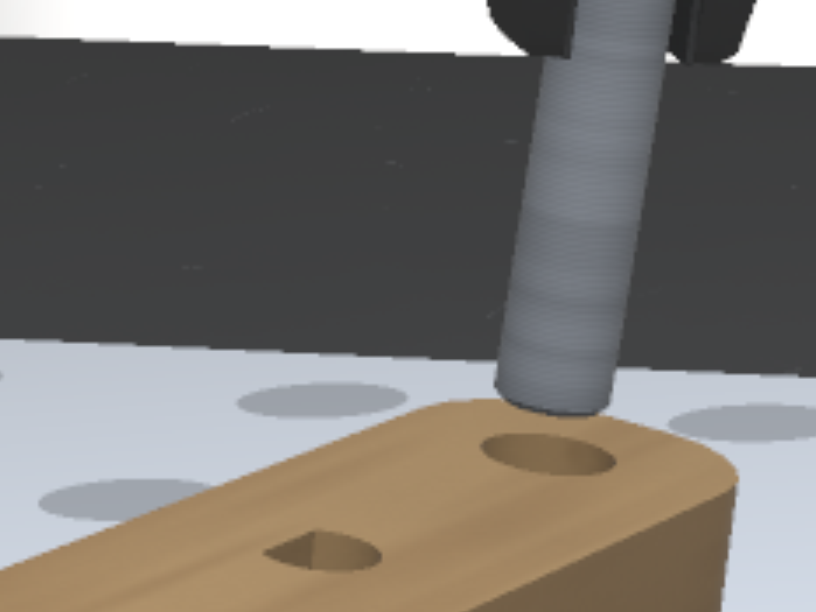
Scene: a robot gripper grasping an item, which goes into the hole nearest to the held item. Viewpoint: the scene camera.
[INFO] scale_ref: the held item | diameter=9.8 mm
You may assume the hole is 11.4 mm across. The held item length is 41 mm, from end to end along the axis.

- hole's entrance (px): (548, 454)
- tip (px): (550, 402)
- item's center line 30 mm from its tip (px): (605, 56)
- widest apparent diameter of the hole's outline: 136 px
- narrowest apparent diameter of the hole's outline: 39 px
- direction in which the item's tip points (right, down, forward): [-0.13, 0.97, 0.23]
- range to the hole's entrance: 41.8 cm
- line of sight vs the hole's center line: 73.1°
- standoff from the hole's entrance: 4 mm
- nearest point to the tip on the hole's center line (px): (554, 403)
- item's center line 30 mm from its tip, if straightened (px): (593, 55)
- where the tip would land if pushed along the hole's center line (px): (544, 453)

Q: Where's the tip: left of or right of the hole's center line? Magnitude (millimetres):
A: 0 mm
